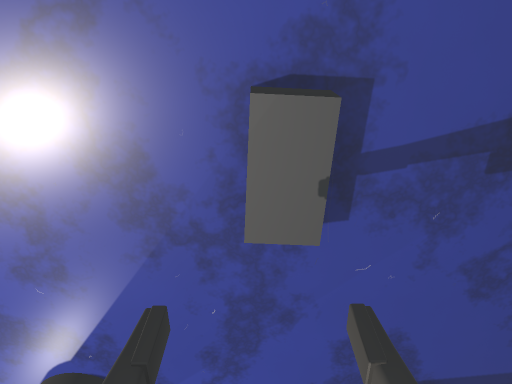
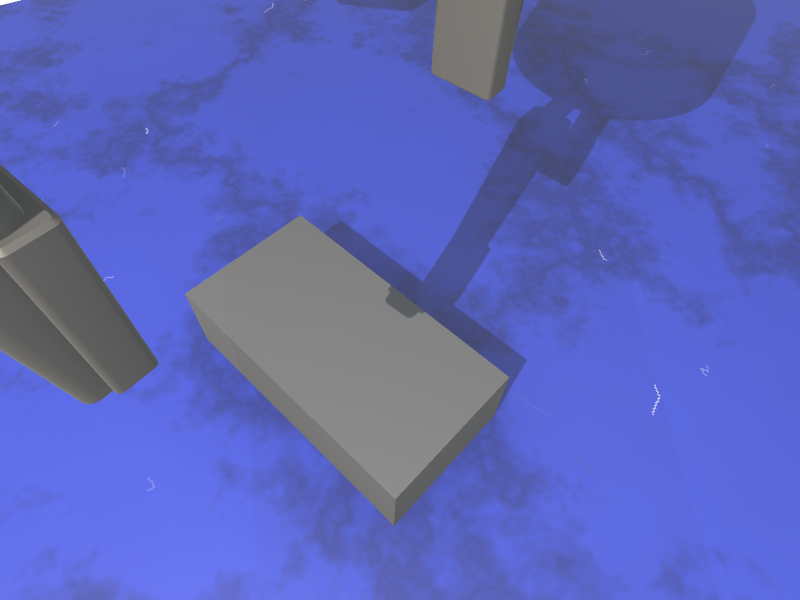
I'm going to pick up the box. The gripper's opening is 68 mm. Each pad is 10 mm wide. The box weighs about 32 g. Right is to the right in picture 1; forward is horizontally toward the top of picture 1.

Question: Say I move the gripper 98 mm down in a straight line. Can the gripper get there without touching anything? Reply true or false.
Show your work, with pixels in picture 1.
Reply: Path of the gripper's tip: [258, 317] to [256, 203]
Height above the table: 115 mm to 17 mm
After 88 mm, a finger hits the box at [321, 201].
Answer: false
